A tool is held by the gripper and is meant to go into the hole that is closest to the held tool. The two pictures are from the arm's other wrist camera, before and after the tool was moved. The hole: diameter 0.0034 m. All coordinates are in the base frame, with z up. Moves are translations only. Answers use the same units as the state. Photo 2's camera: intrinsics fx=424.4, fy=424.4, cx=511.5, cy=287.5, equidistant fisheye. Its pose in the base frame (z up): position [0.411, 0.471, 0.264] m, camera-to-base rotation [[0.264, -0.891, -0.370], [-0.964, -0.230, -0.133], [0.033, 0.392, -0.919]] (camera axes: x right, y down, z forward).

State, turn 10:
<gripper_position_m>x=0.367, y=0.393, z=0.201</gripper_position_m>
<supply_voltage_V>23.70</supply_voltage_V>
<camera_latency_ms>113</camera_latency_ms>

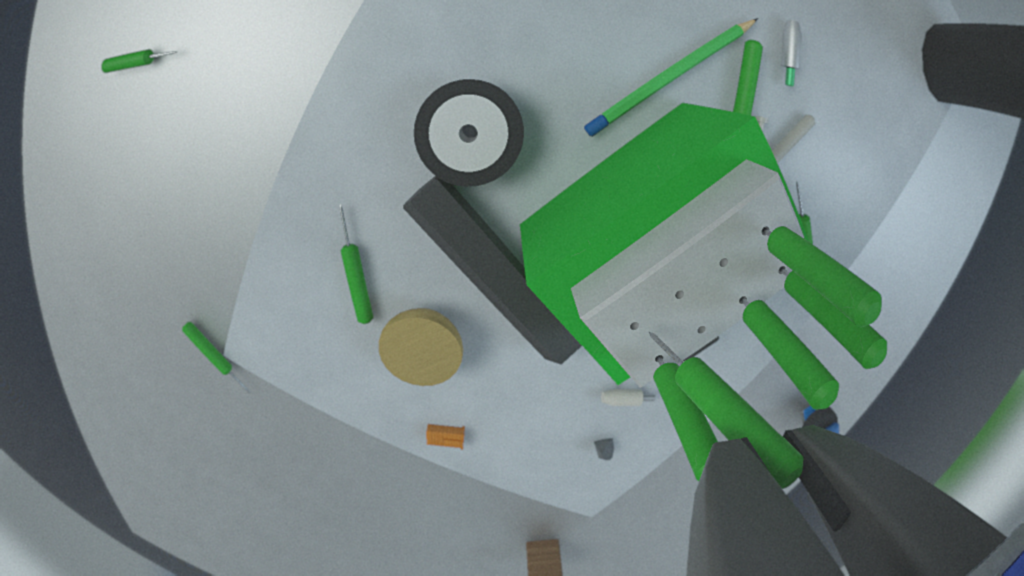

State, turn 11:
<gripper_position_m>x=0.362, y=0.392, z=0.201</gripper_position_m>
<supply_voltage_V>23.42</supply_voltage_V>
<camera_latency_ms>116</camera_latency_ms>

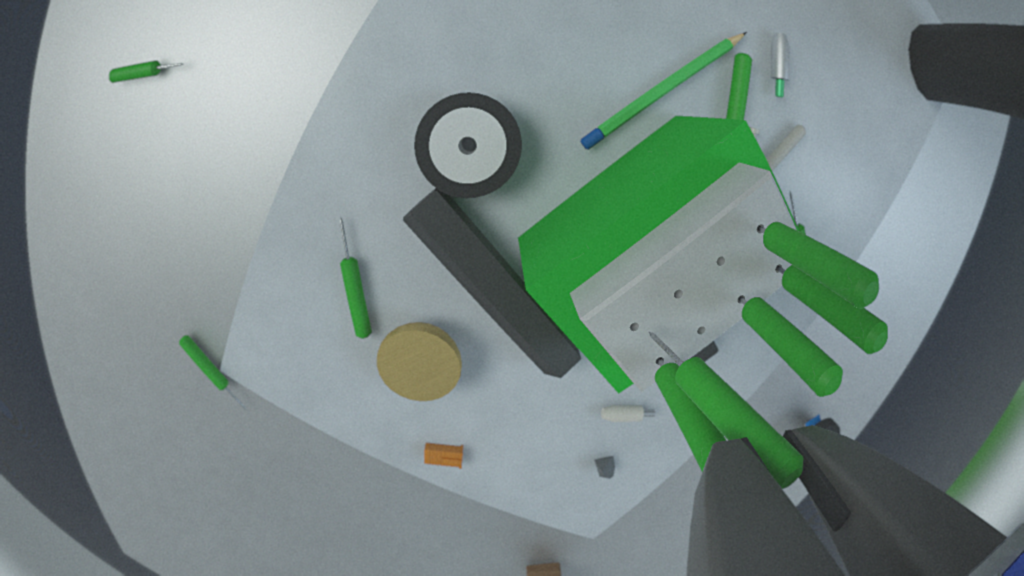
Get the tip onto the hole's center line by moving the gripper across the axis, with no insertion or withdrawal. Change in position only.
x=-0.001, y=0.004, z=0.000
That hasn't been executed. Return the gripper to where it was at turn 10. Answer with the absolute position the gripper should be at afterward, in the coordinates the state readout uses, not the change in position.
x=0.367, y=0.393, z=0.201
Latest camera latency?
116 ms
